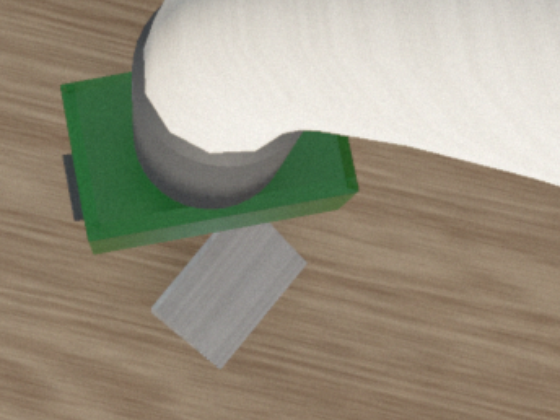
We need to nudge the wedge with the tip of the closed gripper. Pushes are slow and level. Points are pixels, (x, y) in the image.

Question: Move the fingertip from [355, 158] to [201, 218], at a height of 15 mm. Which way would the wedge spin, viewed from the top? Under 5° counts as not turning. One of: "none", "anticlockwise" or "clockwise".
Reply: anticlockwise
